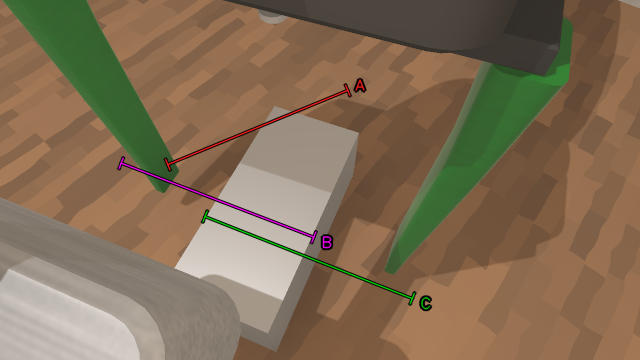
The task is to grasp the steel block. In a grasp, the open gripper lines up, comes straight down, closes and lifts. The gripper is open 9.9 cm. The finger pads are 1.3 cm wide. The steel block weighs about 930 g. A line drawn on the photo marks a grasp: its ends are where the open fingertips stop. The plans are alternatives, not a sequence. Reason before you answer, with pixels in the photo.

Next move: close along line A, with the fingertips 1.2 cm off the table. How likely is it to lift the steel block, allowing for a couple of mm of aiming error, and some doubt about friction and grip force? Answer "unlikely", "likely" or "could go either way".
Open fingertips: (167, 164) and (347, 90)
Way in: clear.
Between the pads: nothing. They close 0.3 cm to the side of it.
Answer: unlikely

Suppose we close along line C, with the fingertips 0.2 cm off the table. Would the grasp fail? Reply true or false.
Open fingertips: (205, 216) and (412, 298)
Way in: clear.
The fingers overlap it by 3.1 cm from their tips.
Width at the pads: 4.0 cm
Once gripped, the pads press on it head-on.
Weight: about 930 g
Center of mass: (275, 220), 0.5 cm horizontally from the middle of where it's gripped
The pads can hold that.
Answer: false
